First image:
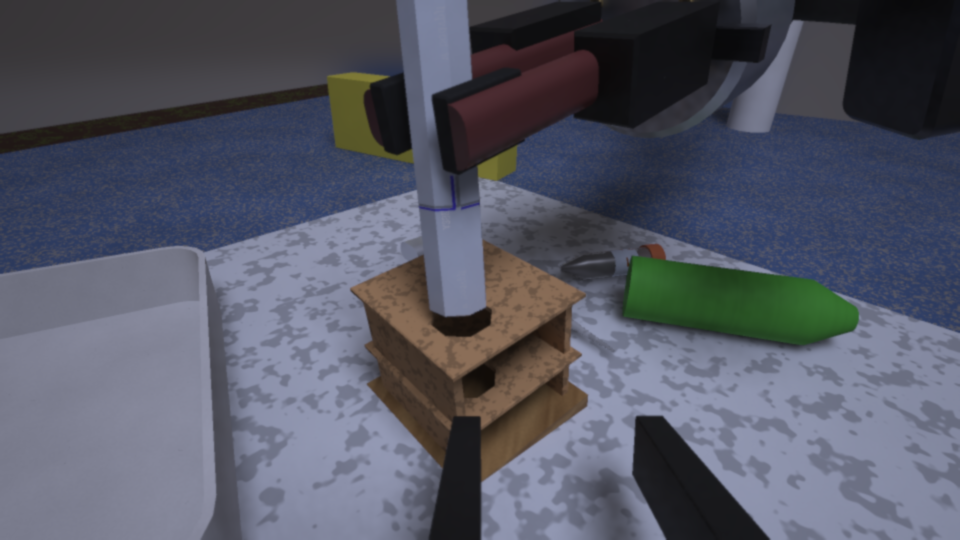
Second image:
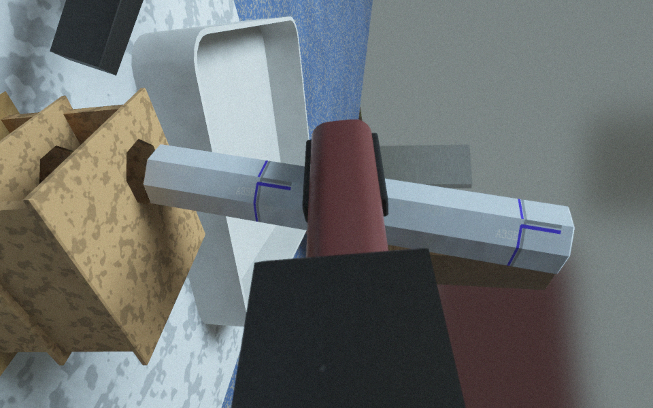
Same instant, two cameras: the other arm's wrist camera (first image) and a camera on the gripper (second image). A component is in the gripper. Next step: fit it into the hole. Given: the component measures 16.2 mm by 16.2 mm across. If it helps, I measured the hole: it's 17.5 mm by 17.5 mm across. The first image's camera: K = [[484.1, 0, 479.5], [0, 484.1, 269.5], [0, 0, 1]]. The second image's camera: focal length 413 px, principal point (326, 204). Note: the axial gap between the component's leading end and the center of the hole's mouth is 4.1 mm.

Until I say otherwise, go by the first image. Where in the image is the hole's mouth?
(462, 317)

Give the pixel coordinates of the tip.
(458, 304)

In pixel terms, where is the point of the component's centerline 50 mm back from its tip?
(443, 127)

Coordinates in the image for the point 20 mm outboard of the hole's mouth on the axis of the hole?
(455, 260)

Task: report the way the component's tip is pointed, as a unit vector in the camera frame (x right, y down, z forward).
[0.06, 0.93, 0.35]

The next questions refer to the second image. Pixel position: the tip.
(160, 174)

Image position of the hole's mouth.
(145, 172)

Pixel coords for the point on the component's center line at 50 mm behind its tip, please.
(337, 203)

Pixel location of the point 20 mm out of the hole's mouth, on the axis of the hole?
(214, 167)

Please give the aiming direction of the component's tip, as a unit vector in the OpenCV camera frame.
[-0.98, -0.16, 0.14]

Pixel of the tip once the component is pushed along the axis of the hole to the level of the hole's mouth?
(147, 175)

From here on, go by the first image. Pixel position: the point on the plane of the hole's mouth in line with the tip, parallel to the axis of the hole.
(459, 315)

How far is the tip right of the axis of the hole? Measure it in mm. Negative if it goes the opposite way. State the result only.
-0.6

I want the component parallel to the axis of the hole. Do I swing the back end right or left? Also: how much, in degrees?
Left, 1°

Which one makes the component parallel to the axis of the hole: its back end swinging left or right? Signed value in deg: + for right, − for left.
-1

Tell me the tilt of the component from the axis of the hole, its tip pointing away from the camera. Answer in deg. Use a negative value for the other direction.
-12

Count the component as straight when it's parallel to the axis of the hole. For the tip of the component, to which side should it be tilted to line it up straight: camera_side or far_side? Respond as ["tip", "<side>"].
["tip", "far_side"]

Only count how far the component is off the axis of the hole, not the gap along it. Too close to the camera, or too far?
Too far.

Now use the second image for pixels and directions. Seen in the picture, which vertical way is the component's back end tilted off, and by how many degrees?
Down, 12°

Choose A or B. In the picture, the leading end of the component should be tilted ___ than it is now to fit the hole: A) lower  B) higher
A
